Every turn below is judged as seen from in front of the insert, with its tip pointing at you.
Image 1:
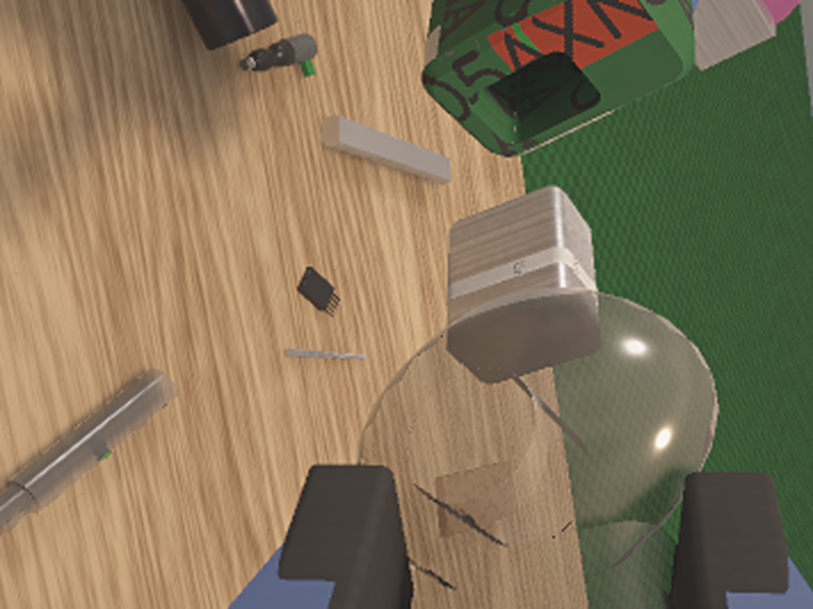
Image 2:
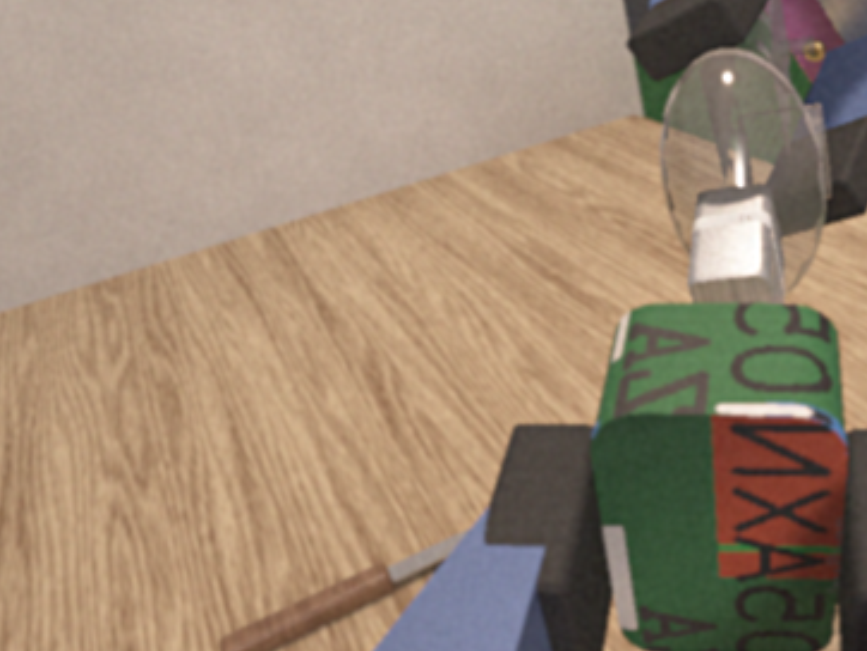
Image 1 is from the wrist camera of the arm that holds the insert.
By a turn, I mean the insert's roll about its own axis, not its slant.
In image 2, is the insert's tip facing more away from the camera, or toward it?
toward
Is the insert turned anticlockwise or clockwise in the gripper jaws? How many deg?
clockwise, 24 degrees
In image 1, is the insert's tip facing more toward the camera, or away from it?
away
